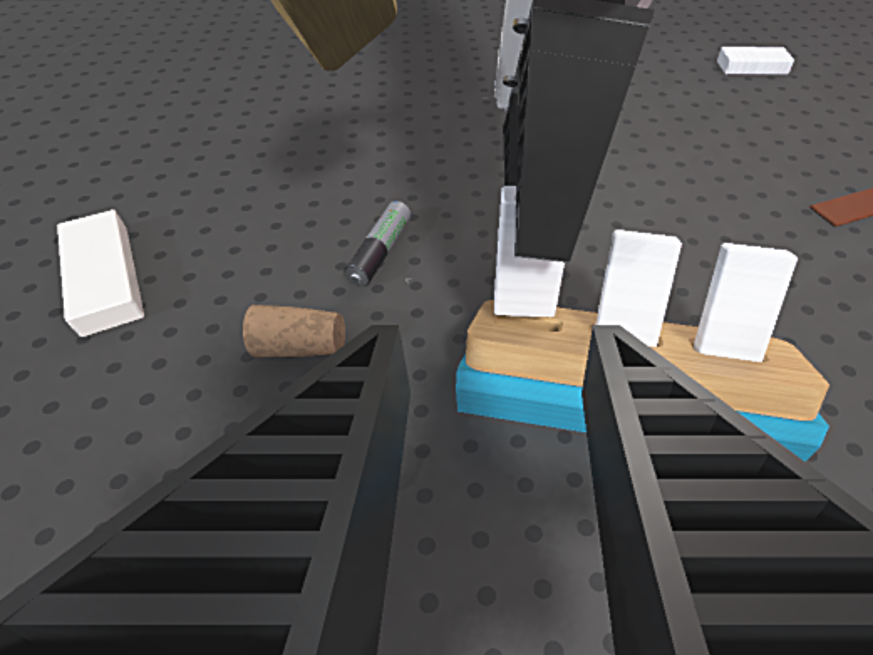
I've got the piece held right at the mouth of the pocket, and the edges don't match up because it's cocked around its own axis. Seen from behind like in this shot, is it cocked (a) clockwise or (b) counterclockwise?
b
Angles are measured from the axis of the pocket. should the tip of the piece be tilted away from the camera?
no
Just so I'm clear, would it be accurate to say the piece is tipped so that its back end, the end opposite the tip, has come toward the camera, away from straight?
Yes
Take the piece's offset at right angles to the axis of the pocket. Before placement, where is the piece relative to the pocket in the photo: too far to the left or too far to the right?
It's too far to the left.
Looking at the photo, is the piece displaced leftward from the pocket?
Yes
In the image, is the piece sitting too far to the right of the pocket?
No
